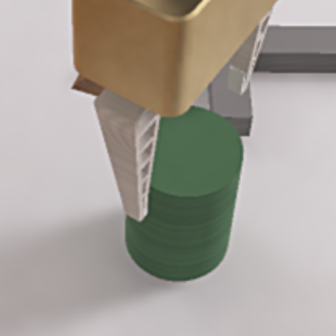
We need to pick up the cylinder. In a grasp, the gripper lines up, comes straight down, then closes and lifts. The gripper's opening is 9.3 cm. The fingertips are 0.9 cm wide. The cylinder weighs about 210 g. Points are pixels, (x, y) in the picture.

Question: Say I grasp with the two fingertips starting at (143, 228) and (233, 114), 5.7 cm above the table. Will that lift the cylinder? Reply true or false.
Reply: true
